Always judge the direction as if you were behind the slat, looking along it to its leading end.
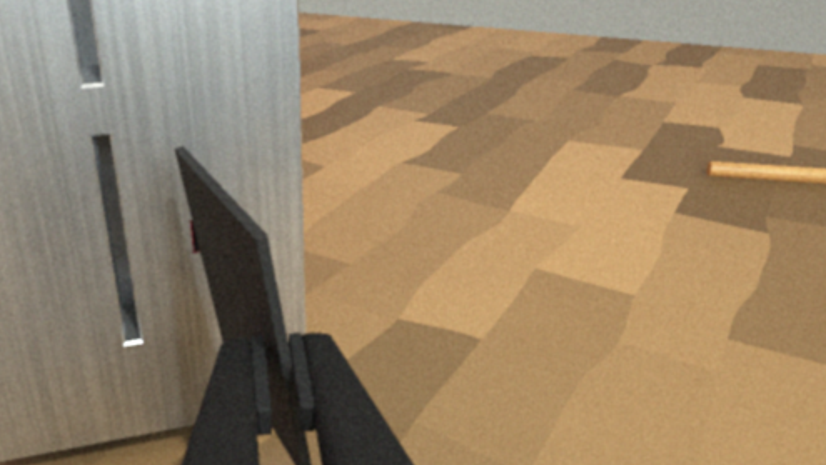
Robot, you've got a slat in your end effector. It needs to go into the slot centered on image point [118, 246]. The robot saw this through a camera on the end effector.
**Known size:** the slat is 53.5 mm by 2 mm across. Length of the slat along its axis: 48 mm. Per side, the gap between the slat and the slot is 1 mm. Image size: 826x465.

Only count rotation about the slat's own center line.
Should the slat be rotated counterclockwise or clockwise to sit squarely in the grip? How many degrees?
8° clockwise
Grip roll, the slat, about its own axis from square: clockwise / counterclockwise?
counterclockwise
